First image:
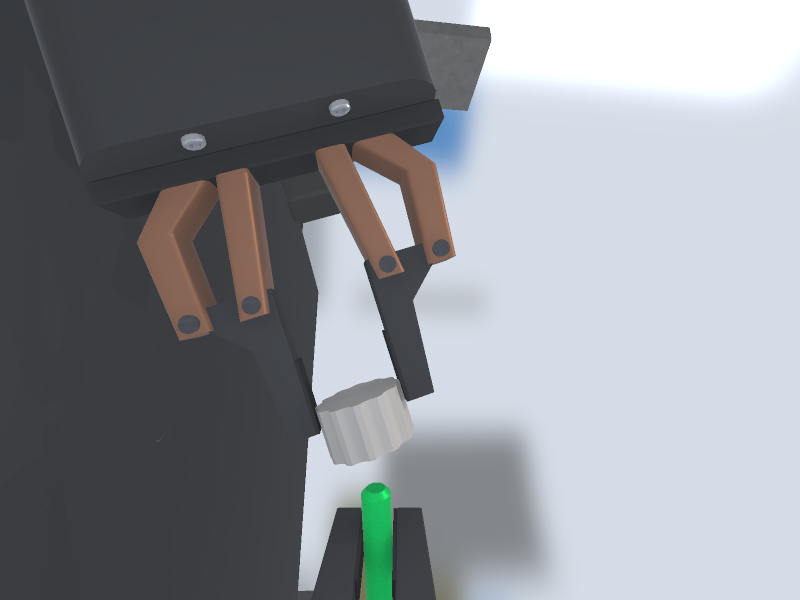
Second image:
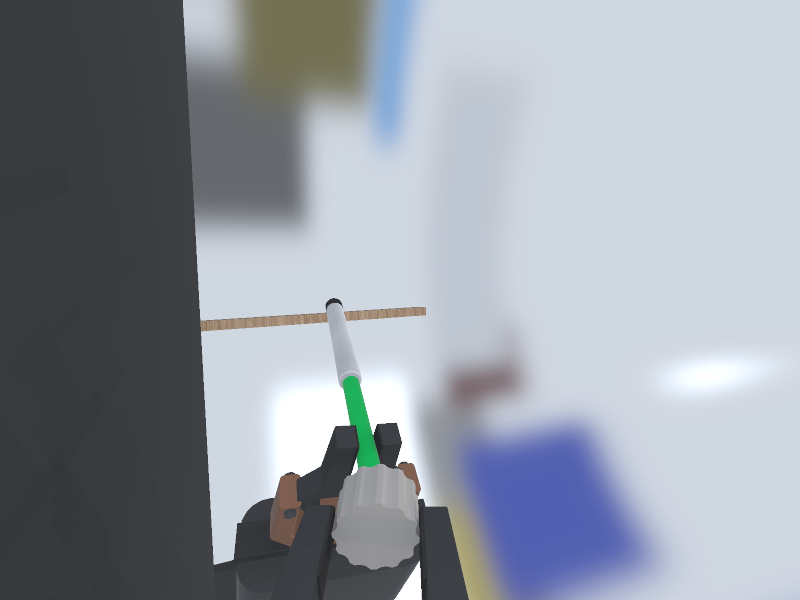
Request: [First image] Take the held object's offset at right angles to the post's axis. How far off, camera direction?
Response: 5.0 mm too far from the camera.
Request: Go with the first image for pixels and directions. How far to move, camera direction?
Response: 5.0 mm toward the camera.
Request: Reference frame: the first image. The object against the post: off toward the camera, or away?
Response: away
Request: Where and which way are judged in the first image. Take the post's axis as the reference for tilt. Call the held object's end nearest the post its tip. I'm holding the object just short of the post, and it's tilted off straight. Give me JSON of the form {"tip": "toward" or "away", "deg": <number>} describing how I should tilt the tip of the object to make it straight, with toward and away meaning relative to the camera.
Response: {"tip": "away", "deg": 4}
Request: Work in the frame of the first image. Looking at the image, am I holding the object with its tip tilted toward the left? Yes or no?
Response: No
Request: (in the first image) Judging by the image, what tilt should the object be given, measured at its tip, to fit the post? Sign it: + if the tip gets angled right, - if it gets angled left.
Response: -15°
